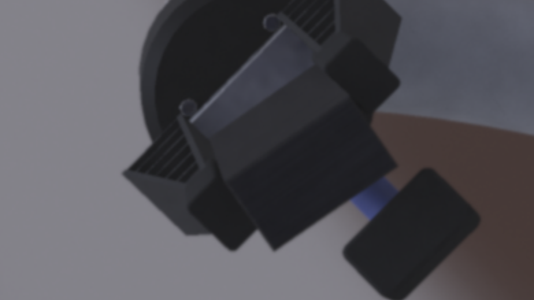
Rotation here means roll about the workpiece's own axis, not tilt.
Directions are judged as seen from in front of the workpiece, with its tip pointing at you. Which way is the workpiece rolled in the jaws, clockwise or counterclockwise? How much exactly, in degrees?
11 degrees clockwise

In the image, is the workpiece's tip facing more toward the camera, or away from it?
Toward
